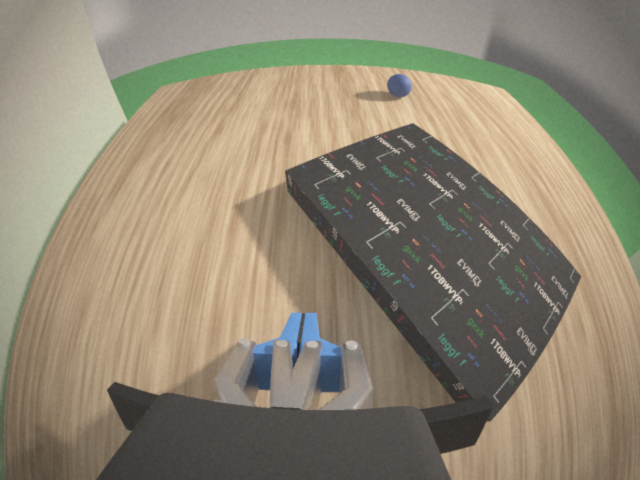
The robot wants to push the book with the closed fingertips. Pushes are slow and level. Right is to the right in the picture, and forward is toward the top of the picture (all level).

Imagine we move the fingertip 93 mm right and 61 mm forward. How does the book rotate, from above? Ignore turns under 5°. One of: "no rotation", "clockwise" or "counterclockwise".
no rotation

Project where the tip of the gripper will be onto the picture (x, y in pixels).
(444, 233)

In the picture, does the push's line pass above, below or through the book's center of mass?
Through it

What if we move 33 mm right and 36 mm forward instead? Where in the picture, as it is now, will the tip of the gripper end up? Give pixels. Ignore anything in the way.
(362, 268)

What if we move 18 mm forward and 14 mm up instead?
(303, 287)

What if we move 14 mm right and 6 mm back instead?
(331, 339)

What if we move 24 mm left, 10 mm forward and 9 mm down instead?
(264, 315)
